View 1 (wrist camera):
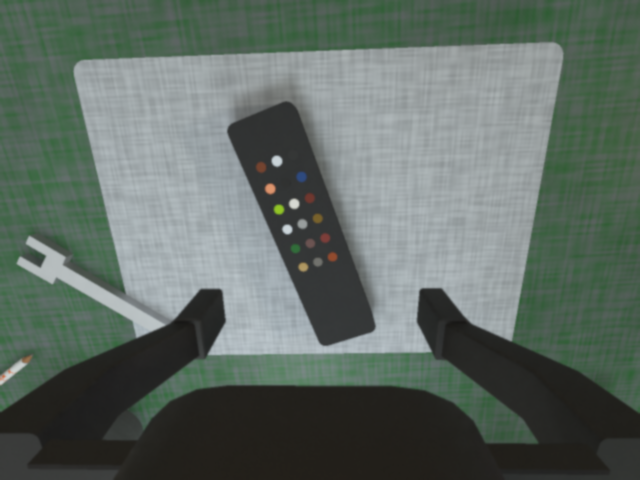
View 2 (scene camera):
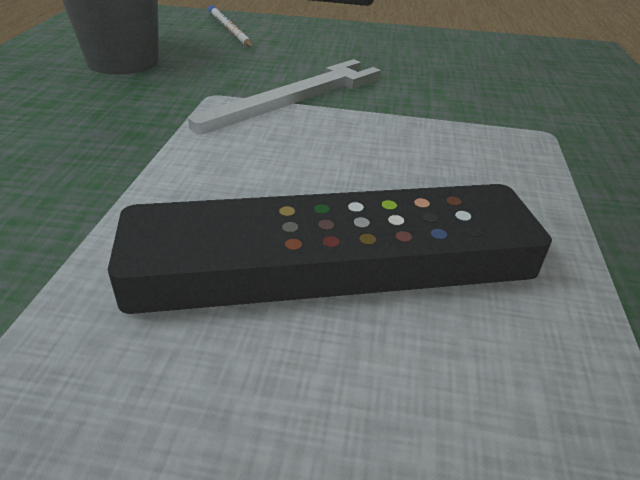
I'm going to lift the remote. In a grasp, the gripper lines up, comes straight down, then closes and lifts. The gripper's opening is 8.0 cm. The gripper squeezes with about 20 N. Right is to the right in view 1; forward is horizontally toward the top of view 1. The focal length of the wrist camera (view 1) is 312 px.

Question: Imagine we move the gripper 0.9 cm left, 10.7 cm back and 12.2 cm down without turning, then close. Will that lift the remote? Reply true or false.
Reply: false

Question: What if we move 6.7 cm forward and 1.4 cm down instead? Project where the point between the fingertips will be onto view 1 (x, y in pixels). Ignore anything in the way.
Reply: [321, 136]

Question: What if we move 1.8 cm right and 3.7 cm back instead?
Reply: [360, 378]
